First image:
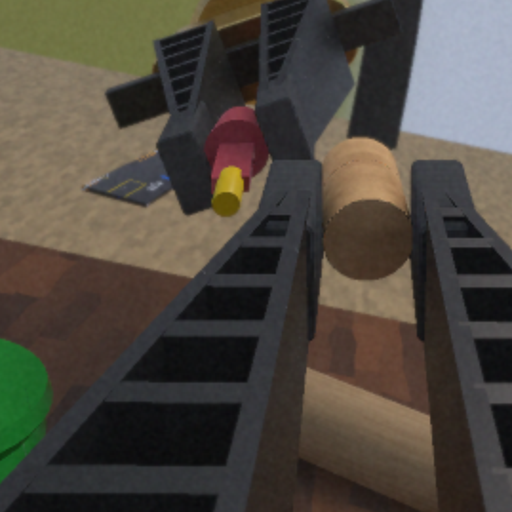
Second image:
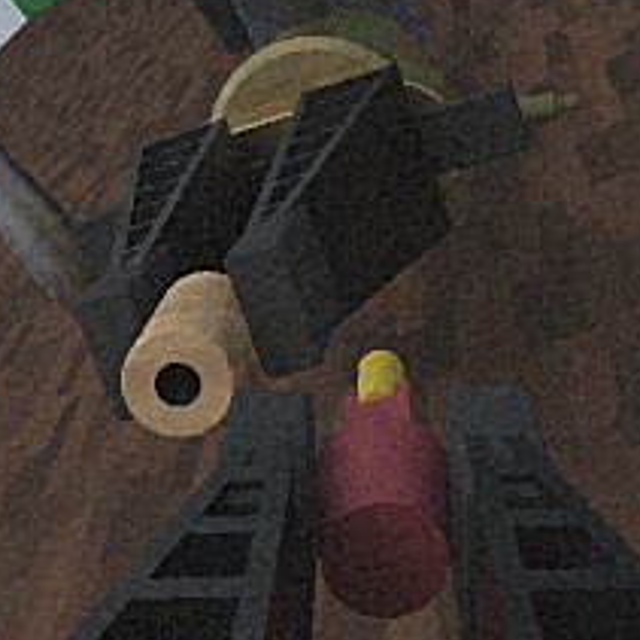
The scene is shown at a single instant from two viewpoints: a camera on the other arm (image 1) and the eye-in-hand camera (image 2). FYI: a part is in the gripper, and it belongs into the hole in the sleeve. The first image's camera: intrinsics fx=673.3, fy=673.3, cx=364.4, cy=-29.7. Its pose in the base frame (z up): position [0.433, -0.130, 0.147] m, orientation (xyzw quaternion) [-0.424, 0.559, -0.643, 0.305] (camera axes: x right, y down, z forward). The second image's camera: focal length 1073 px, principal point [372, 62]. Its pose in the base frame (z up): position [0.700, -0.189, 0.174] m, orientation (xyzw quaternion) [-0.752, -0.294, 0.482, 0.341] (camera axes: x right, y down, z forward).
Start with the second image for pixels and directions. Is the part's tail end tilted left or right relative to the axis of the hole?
Right
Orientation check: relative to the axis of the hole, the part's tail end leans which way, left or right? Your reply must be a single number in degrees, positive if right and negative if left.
3
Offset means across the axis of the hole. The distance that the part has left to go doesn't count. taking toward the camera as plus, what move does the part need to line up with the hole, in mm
-10.2 mm
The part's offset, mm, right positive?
26.7 mm
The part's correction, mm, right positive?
-26.7 mm
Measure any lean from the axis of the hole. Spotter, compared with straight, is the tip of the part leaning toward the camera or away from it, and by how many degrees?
Toward the camera, 2°
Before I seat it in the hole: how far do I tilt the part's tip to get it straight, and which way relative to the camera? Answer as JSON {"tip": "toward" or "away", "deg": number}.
{"tip": "away", "deg": 2}
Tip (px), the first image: [226, 204]
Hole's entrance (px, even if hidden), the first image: [358, 172]
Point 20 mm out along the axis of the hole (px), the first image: [352, 130]
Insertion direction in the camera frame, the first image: [0.08, 0.21, -0.97]
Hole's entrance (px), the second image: [177, 384]
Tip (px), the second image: [380, 369]
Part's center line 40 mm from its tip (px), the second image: [385, 554]
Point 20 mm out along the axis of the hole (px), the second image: [143, 457]
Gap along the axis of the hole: 0.5 mm
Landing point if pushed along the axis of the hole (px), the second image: [380, 367]
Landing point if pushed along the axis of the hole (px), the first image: [225, 206]
